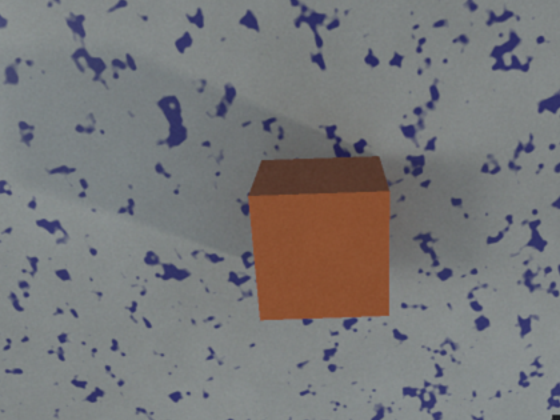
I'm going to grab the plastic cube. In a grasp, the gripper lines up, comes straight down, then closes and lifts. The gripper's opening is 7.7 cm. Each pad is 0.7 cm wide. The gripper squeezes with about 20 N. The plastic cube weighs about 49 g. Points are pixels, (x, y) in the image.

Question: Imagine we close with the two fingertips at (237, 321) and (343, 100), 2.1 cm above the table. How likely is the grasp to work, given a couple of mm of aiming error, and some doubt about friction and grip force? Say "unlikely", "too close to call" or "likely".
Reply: too close to call
